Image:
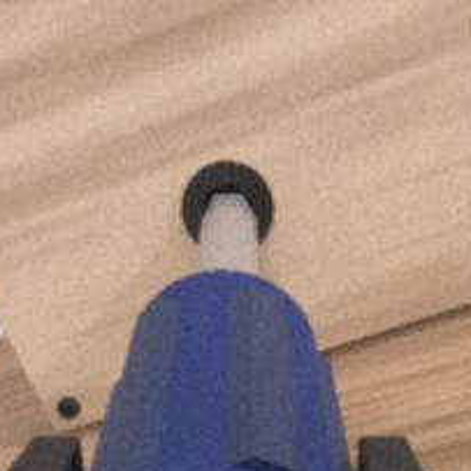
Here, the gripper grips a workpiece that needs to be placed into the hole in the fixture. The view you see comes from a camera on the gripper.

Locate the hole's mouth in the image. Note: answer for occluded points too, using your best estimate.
(227, 210)

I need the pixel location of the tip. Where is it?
(229, 217)

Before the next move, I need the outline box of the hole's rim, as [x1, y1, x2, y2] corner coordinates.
[202, 183, 253, 236]

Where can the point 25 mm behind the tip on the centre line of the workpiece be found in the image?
(227, 265)

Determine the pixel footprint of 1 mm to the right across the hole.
5.3

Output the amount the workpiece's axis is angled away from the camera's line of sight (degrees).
17

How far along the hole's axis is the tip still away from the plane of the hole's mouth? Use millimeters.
Can't tell exactly from nearly end-on: about 0 to 9 mm. A side view would help.

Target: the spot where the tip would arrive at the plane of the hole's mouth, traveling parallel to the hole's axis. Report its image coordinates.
(229, 213)

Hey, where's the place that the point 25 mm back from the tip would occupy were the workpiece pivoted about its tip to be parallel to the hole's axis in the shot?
(223, 254)

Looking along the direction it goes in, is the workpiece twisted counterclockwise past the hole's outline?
No.

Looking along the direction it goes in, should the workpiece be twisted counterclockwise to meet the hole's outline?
Yes.

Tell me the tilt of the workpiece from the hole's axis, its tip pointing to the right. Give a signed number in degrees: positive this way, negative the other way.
-1

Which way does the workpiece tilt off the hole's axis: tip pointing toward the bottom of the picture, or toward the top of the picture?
Up

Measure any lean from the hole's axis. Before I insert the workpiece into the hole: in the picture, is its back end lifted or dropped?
Dropped

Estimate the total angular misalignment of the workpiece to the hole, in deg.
4
